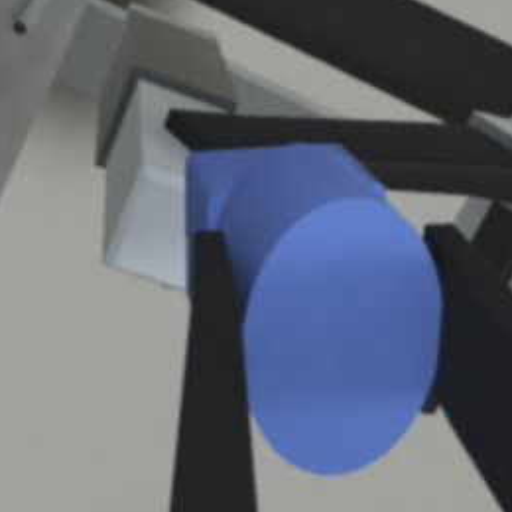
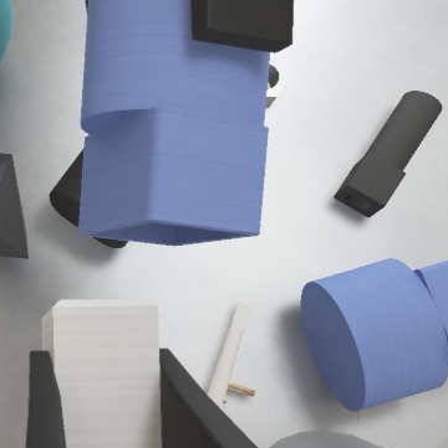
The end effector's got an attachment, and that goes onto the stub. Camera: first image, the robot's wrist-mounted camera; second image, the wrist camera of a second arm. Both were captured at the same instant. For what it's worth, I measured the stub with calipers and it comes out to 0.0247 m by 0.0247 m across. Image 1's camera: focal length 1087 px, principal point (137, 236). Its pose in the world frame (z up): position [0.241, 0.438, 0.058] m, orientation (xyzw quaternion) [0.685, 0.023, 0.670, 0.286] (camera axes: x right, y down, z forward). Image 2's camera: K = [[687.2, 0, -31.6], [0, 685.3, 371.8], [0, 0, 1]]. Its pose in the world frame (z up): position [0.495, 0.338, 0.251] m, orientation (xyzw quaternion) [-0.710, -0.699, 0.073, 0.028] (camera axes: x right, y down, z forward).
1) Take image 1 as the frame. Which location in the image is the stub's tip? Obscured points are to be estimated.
(177, 238)
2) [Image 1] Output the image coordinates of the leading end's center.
(264, 223)
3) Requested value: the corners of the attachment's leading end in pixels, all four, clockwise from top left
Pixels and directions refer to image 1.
(184, 151), (345, 142), (338, 290), (185, 301)
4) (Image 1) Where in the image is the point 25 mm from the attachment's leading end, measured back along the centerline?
(297, 274)
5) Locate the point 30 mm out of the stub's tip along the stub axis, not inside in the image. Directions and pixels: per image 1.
(184, 304)
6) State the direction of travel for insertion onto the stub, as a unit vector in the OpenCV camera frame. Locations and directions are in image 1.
[-0.01, -0.40, 0.92]
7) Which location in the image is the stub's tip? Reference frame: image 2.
(95, 304)
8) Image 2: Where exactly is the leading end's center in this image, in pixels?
(164, 235)
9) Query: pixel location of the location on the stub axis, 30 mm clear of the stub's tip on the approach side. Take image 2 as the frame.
(92, 186)
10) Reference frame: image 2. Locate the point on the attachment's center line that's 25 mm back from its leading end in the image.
(172, 127)
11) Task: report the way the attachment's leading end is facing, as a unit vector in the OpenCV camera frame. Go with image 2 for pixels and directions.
[-0.06, 1.00, 0.07]
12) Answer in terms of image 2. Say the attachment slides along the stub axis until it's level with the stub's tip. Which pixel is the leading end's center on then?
(166, 297)
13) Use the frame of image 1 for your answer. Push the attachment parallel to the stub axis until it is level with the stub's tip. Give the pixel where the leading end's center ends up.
(255, 195)
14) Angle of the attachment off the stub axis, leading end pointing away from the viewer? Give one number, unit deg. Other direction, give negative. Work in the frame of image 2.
4
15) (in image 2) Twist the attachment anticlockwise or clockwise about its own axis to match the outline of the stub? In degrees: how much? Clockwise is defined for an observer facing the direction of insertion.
clockwise, 22 degrees
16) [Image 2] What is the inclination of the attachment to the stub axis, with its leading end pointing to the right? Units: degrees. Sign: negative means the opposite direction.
-5
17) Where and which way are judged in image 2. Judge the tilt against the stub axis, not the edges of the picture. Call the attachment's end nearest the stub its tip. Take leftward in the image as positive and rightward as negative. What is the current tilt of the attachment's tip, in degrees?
5°
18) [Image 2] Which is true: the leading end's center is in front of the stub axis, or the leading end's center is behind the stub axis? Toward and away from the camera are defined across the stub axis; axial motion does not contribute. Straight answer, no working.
in front
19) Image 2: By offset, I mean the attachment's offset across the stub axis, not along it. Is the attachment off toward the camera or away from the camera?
toward the camera
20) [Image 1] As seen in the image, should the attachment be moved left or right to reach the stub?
Left
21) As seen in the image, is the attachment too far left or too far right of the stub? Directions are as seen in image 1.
Too far right
